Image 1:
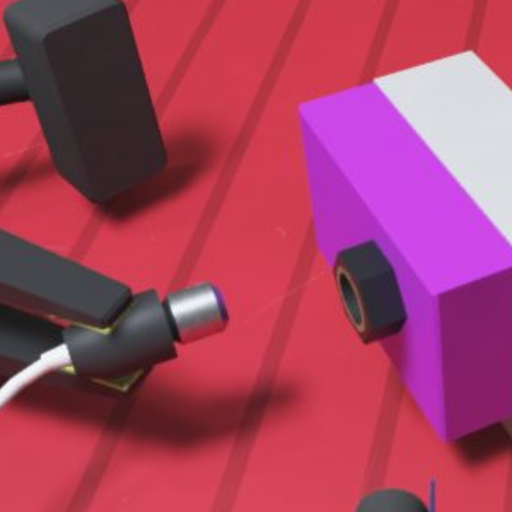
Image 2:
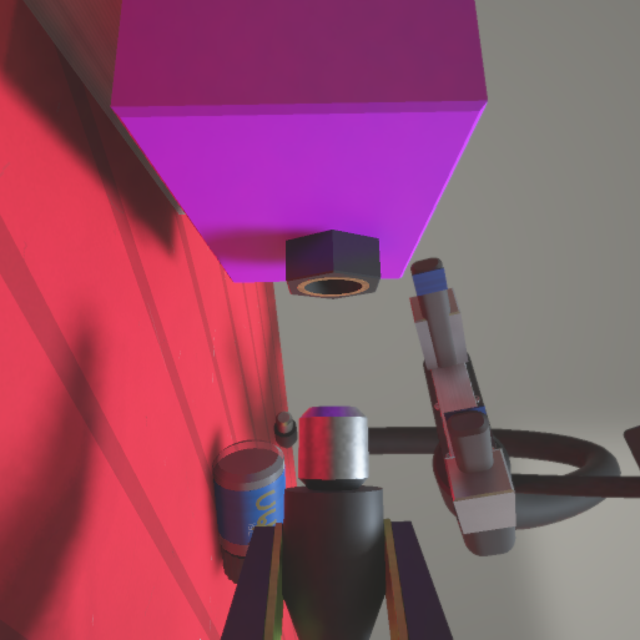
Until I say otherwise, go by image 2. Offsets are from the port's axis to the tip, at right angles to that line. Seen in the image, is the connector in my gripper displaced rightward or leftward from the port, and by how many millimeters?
Leftward, 0.7 mm

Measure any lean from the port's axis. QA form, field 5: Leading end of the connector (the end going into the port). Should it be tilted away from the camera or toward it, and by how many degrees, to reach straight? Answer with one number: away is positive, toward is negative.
-3°

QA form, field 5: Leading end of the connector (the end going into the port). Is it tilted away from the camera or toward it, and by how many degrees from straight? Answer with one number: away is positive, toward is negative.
3°

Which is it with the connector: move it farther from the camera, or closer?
Move it farther from the camera, 14.1 mm.
